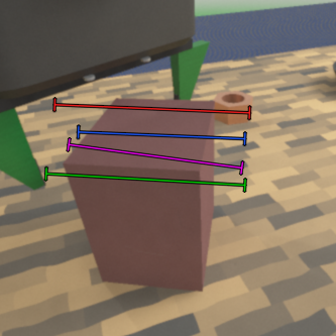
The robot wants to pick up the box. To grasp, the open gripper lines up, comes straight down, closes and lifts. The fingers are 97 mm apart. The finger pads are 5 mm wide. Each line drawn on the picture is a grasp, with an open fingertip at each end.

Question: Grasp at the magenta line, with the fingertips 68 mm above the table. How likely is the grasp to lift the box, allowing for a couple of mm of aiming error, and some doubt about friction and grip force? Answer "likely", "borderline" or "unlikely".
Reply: likely
